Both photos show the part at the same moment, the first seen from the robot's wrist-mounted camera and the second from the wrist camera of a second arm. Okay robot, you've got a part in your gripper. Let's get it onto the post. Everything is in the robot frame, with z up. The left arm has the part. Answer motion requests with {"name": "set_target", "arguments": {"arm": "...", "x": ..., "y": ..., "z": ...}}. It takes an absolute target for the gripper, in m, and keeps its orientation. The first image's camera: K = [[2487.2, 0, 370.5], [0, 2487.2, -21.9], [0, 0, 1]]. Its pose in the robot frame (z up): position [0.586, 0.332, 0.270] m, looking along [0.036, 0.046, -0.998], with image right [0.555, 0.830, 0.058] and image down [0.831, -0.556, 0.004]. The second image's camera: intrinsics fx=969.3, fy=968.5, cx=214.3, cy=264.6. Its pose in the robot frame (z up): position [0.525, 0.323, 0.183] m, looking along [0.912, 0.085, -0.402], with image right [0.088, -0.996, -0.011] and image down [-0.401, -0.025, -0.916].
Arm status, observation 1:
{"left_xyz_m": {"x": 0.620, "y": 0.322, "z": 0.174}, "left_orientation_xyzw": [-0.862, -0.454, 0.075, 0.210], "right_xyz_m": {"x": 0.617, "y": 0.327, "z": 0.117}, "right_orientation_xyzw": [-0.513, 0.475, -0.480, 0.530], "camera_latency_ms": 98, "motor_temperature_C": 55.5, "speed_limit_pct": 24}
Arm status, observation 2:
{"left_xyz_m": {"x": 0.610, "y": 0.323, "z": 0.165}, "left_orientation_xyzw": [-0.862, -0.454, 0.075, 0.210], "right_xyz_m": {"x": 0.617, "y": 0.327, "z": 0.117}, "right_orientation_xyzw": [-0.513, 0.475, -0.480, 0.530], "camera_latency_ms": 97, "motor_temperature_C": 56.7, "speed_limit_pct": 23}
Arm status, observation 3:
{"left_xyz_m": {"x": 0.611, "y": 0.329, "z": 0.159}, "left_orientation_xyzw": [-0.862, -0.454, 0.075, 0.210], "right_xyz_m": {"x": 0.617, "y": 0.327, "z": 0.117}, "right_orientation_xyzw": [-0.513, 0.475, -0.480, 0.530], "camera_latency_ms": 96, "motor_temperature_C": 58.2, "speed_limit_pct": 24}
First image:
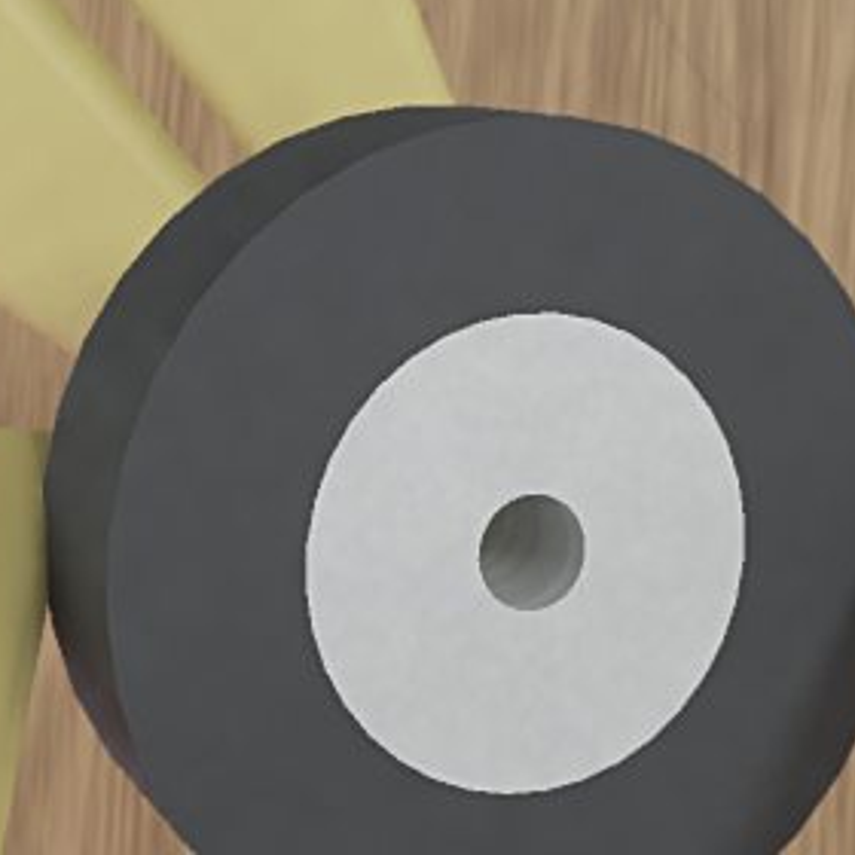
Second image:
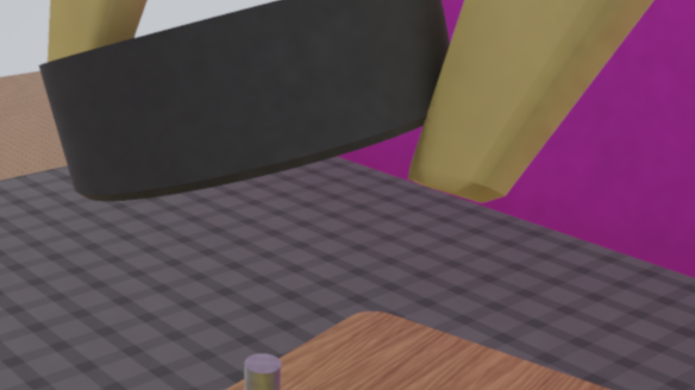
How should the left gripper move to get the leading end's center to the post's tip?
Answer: {"name": "set_target", "arguments": {"arm": "left", "x": 0.607, "y": 0.329, "z": 0.139}}

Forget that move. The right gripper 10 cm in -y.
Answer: {"name": "set_target", "arguments": {"arm": "right", "x": 0.617, "y": 0.227, "z": 0.117}}
